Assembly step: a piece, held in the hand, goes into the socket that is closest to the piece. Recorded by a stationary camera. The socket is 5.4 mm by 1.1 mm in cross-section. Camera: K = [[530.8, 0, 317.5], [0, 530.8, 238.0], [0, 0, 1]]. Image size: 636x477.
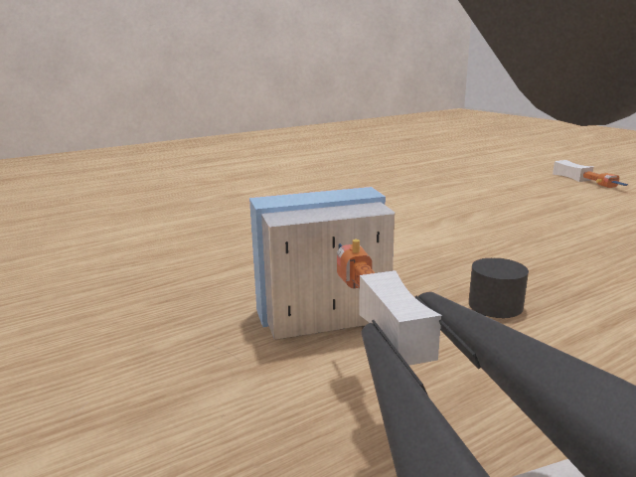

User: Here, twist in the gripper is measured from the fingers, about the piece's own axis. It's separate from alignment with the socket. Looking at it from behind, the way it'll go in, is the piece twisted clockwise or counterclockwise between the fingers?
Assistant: clockwise

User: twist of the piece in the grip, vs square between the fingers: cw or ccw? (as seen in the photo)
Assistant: cw
